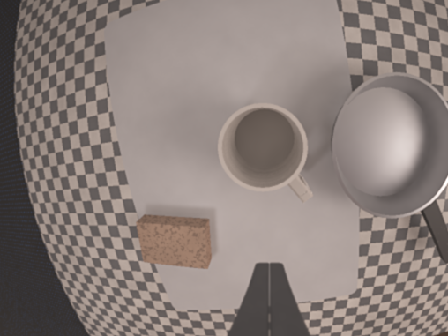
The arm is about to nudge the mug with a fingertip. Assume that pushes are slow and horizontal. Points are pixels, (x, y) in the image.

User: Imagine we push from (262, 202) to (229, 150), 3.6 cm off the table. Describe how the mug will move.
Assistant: It slides, and turns clockwise by about 35° (seen from above).

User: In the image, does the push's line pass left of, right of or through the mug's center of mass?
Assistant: Left of it

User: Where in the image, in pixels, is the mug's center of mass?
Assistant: (267, 146)
